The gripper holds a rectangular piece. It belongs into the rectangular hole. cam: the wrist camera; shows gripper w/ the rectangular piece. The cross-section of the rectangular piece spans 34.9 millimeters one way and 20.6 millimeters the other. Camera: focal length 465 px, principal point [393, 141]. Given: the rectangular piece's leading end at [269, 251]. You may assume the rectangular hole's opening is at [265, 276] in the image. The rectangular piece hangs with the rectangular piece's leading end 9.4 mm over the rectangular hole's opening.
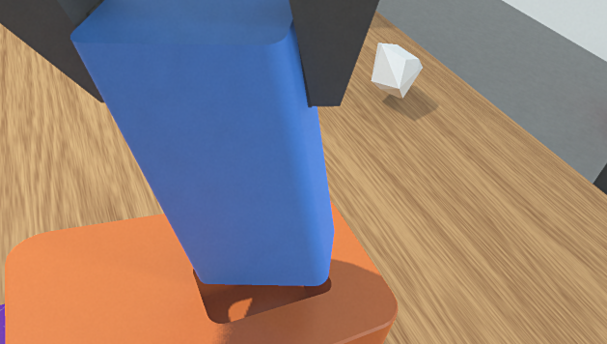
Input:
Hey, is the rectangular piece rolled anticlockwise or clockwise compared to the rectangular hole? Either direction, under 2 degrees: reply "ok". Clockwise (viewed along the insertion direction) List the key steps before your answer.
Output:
Across its tip, its midline runs from [207, 250] to [331, 252]
Matched to the rectangular hole, that would run from [206, 280] to [325, 224]
So it's rolled about 33° clockwise
Final answer: Clockwise
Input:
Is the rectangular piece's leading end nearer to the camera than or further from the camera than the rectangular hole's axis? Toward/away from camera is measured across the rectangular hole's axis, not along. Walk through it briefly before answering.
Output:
Tip at [269, 251], rectangular hole at [265, 276]
Gap along the axis ≈ 9.4 mm
Pushed straight in, it lands at [263, 273]
Its miss has a component of 2.8 px further from the camera
Scale that way ≈ 2.78 px/mm
Offset = 2.8 / 2.78 = 1.0 mm
Final answer: Further
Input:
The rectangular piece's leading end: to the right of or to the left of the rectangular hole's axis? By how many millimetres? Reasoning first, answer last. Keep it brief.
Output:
Tip at [269, 251], rectangular hole at [265, 276]
Gap along the axis ≈ 9.4 mm
Pushed straight in, it lands at [263, 273]
Its miss has a component of 1.9 px to the left
Scale that way ≈ 3.53 px/mm
Offset = 1.9 / 3.53 = 0.5 mm
Final answer: Left, 0.5 mm
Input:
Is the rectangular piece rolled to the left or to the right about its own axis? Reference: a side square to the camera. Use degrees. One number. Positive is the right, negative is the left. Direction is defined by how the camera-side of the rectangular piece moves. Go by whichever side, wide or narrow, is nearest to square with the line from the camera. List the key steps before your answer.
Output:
Across its tip, its midline runs from [207, 250] to [331, 252]
Square to the camera, that would run from [205, 274] to [328, 229]
So it's rolled about 26° to the left
Final answer: -26
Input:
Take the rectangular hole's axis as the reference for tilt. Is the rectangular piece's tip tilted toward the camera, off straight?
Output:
No.
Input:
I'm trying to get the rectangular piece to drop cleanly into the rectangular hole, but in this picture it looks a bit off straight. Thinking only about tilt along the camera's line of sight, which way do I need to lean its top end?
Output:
Away from the camera
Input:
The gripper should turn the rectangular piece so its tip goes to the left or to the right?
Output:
So the tip goes to the left.
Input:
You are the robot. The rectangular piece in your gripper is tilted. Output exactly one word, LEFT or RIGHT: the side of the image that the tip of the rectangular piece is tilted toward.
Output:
RIGHT
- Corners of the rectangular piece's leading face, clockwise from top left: [218, 220], [335, 222], [327, 286], [195, 283]
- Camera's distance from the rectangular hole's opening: 14.5 cm
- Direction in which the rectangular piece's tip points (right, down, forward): [0.00, 0.73, 0.69]
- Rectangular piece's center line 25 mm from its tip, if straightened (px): [286, 183]
